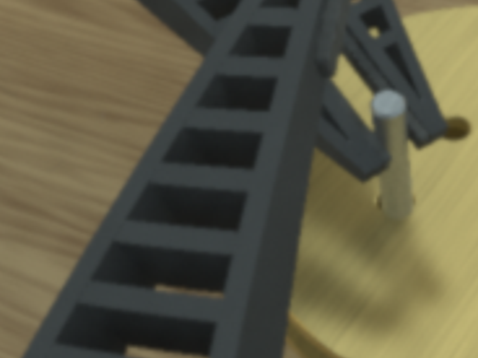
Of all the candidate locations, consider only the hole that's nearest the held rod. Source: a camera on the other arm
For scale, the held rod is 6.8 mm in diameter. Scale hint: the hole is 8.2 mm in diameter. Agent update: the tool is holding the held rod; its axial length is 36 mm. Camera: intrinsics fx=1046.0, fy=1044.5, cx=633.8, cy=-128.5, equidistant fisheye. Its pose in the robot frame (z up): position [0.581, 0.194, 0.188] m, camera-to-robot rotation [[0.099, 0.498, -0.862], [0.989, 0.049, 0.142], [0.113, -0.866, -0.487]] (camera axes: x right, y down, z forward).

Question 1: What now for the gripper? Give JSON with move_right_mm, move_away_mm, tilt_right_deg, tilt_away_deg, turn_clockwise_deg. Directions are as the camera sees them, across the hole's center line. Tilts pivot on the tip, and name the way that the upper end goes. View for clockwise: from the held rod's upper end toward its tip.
{"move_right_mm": -0.5, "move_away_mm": 4.1, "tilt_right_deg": 2, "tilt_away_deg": 8, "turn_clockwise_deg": 0}
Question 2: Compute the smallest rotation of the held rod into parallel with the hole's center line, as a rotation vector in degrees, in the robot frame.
[-1, -8, 0]
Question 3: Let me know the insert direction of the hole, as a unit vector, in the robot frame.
[0.00, 0.00, -1.00]
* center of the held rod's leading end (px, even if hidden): (397, 207)
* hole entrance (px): (395, 200)
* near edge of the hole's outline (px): (395, 213)
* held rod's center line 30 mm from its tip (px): (389, 122)
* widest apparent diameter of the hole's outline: 37 px
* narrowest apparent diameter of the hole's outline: 27 px
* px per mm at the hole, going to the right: 4.6
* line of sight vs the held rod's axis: 34 degrees
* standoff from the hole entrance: 2.0 mm
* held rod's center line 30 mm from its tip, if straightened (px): (393, 106)
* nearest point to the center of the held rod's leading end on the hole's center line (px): (394, 193)
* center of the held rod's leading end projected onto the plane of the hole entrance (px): (398, 213)
